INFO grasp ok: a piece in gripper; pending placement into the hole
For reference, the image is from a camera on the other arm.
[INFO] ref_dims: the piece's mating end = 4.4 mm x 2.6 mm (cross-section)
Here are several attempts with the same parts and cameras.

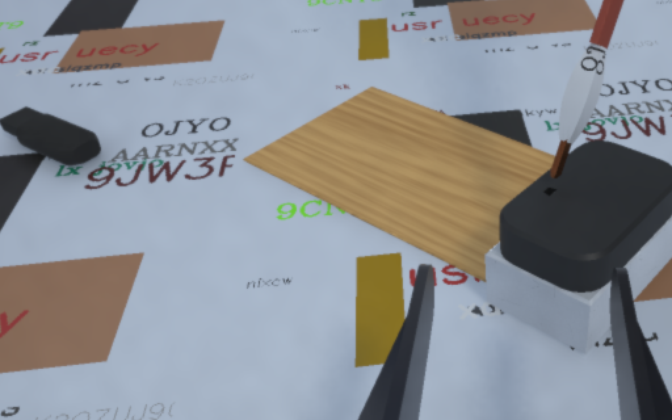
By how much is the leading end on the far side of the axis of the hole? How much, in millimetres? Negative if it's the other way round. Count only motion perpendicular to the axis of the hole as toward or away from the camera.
2.7
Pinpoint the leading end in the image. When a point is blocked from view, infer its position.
(553, 177)

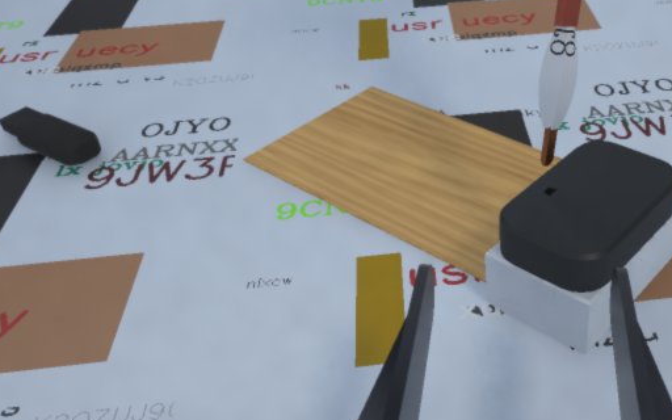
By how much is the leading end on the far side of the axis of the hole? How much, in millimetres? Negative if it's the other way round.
3.0
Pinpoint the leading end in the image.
(545, 165)

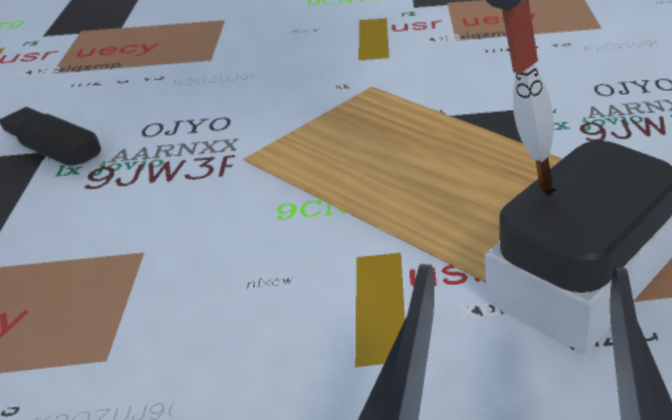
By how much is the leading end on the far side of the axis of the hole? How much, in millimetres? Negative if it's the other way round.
-1.3
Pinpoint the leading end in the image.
(546, 190)

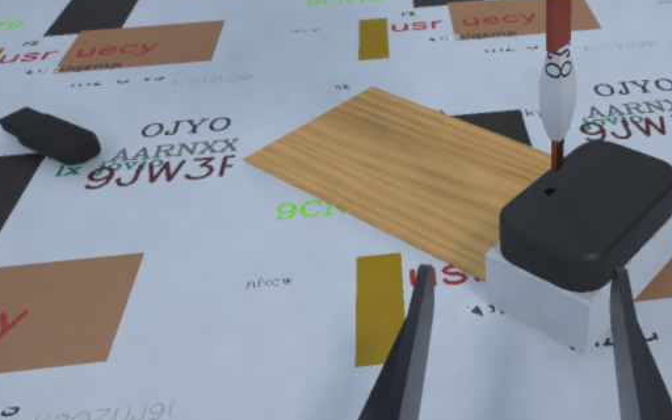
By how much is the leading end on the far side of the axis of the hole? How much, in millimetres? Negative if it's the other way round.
3.2
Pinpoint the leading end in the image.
(556, 170)
